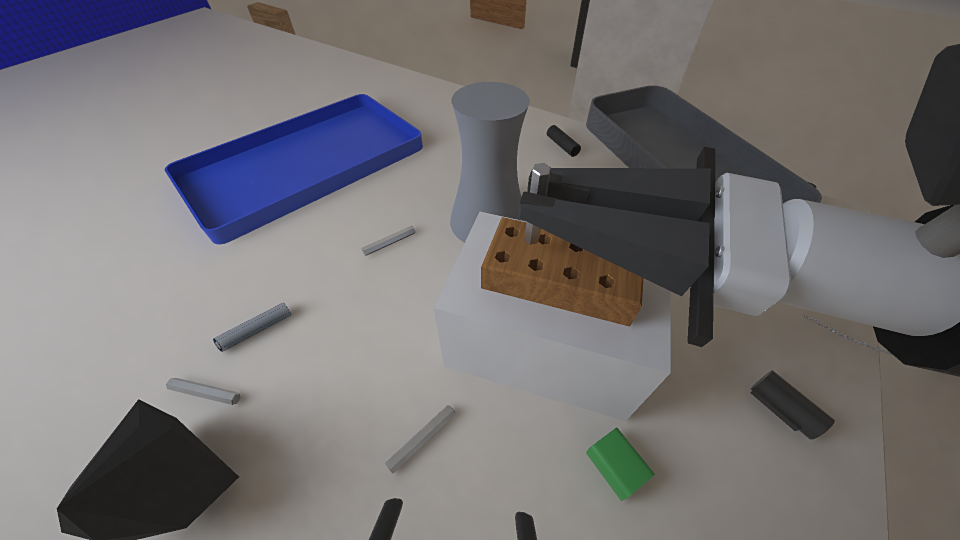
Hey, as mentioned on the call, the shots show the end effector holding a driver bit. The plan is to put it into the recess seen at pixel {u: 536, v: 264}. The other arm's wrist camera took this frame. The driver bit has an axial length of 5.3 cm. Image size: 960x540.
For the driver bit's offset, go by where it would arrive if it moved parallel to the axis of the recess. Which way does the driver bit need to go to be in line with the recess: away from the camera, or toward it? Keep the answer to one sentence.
It needs to go toward the camera.
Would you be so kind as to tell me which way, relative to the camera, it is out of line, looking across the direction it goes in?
Away from the camera
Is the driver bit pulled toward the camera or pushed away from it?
pushed
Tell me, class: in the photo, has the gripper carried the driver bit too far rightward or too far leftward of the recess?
It has carried it too far leftward.
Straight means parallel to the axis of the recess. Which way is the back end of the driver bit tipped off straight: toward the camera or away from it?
The back end is tipped toward the camera.
